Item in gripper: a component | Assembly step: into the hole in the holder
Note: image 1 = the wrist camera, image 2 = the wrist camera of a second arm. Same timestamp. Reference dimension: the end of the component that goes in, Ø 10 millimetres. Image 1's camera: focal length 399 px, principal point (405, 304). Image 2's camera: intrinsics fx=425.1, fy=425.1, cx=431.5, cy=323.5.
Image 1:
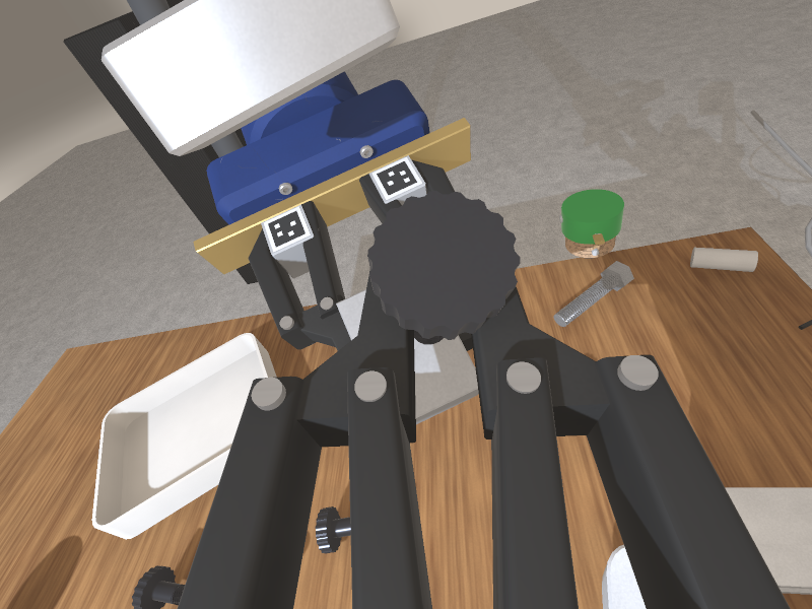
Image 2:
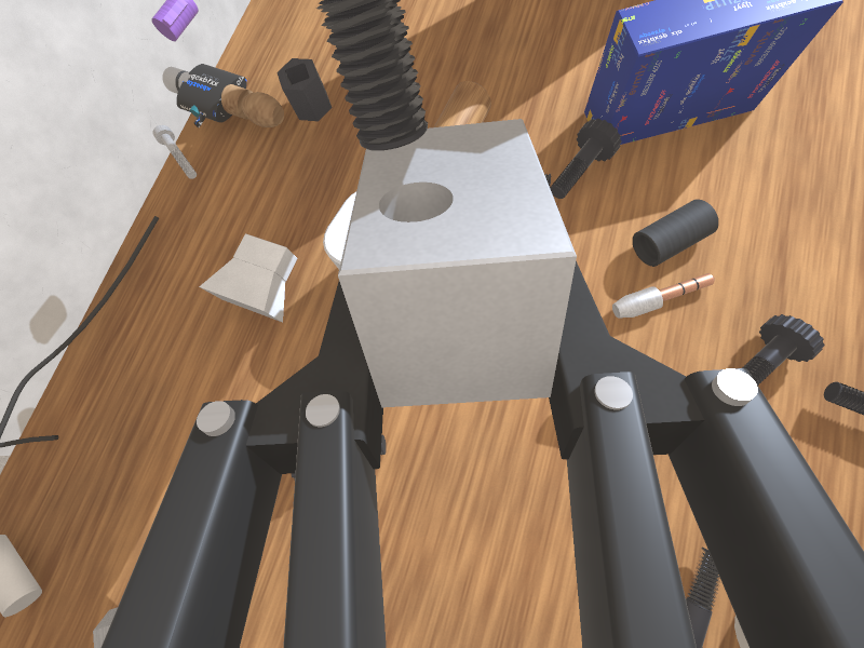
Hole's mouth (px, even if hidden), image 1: (413, 318)
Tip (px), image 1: (428, 326)
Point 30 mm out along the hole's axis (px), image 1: (401, 280)
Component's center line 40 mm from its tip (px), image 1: (441, 266)
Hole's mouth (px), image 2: (415, 200)
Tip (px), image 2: (394, 136)
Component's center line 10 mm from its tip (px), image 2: (373, 53)
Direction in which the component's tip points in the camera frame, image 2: [0.20, 0.71, 0.68]
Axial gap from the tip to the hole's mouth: 6.8 mm
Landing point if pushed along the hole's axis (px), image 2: (401, 182)
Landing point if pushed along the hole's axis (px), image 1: (430, 332)
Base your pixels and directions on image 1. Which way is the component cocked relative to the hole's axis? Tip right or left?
Left
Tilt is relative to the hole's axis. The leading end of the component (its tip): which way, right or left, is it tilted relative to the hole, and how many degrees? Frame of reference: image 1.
Left, 6°
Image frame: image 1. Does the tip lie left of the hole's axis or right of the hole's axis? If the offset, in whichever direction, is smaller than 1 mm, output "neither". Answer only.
Right
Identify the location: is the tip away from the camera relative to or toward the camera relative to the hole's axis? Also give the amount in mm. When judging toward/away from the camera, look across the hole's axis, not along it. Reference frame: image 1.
Toward, 5.3 mm
